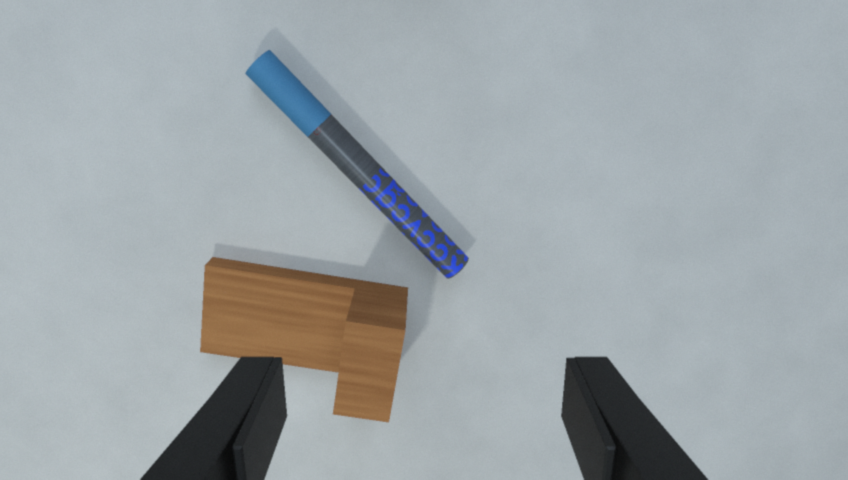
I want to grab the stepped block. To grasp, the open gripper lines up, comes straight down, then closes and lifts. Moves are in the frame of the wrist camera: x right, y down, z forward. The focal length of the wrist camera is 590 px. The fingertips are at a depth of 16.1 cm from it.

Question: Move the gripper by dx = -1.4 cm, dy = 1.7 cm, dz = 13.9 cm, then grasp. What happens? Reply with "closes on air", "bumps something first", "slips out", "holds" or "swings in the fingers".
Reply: holds

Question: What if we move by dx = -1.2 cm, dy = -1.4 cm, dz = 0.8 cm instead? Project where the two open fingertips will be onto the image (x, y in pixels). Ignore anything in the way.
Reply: (250, 331) and (515, 331)

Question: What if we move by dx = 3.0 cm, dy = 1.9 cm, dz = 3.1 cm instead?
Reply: (399, 421) and (633, 421)

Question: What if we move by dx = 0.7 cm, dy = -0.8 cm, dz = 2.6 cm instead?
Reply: (324, 342) and (564, 342)

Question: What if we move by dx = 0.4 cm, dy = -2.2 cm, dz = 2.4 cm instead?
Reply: (315, 297) and (557, 297)
